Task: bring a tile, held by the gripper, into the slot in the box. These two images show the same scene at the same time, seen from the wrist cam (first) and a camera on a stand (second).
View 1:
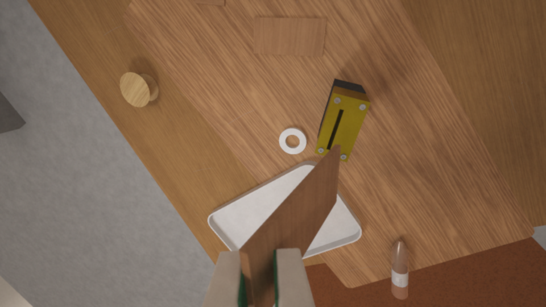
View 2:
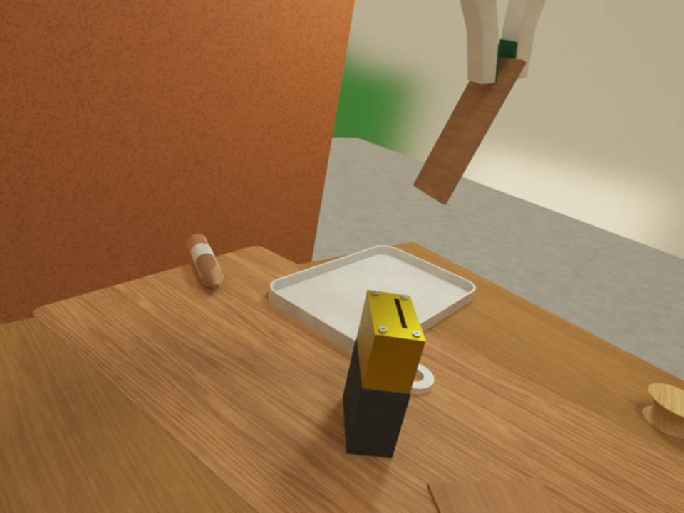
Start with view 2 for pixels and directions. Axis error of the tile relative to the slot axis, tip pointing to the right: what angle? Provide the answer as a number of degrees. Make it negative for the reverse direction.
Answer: -15
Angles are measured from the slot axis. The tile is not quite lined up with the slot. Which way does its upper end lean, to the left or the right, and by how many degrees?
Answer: To the right, 15°
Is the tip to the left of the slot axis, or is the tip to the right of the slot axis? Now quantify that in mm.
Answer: 1.8 mm left
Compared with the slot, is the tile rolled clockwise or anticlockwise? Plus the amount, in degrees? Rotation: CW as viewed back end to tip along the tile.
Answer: 14° anticlockwise
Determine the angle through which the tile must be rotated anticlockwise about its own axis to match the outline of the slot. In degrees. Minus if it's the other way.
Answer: -14
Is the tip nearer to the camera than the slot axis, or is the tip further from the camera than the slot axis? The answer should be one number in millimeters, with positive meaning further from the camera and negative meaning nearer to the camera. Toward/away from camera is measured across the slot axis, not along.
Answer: -0.7
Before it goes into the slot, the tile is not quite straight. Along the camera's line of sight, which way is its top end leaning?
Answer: Away from the camera
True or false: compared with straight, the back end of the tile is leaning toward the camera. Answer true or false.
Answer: false
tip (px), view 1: [336, 174]
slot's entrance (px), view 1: [334, 130]
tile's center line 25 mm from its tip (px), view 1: [321, 195]
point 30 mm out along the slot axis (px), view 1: [334, 141]
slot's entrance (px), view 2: [400, 312]
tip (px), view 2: [428, 194]
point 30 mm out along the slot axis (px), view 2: [410, 275]
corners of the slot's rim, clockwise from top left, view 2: [393, 298], [398, 298], [407, 328], [402, 328]
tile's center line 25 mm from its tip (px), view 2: [447, 159]
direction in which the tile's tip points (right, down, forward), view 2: [-0.45, 0.86, 0.24]
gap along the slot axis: 88.5 mm
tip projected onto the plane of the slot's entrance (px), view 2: [397, 312]
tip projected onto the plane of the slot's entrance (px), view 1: [336, 130]
